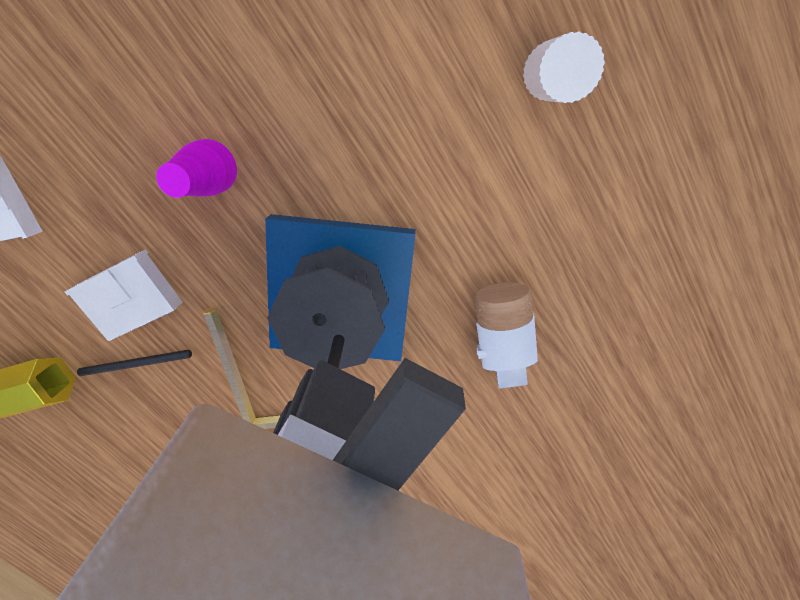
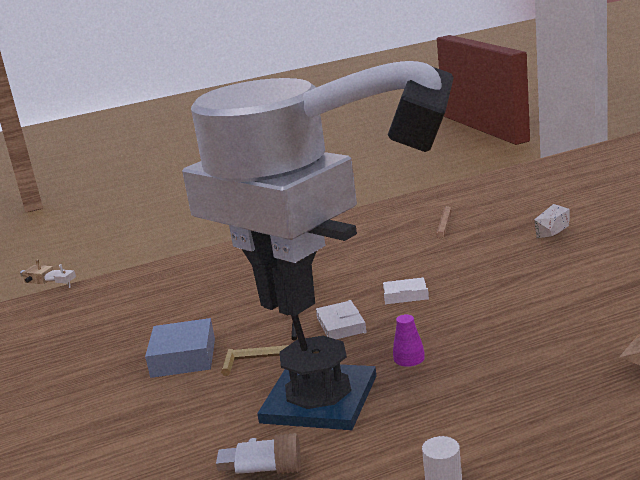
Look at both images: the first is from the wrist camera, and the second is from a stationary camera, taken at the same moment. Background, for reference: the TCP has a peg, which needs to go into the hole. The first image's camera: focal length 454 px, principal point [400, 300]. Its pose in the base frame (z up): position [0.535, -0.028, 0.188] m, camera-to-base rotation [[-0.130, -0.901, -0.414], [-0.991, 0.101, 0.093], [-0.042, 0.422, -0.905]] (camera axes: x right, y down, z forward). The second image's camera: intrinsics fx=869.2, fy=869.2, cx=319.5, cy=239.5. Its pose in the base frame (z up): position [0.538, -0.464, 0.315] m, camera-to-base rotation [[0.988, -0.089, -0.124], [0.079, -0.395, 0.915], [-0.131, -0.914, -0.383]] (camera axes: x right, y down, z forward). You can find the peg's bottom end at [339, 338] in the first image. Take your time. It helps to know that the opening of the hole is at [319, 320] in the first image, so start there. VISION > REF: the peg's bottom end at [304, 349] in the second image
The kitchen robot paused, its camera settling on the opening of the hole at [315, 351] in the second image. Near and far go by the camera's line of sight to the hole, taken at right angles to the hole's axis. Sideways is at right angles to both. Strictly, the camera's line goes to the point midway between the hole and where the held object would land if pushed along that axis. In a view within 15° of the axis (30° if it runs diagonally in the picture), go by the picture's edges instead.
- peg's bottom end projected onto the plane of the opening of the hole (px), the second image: [306, 358]
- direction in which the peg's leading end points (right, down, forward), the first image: [0.03, -0.53, 0.85]

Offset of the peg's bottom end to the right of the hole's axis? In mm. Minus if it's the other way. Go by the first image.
9

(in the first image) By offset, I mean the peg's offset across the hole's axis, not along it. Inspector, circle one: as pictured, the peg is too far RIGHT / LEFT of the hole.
Right
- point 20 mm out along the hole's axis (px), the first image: [307, 346]
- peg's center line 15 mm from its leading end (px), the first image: [333, 364]

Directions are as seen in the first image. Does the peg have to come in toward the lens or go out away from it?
in

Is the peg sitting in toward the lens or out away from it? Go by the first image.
out
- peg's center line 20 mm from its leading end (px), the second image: [296, 322]
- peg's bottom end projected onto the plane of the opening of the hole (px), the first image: [341, 330]
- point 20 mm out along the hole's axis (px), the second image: [311, 324]
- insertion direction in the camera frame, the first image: [0.04, -0.42, 0.91]
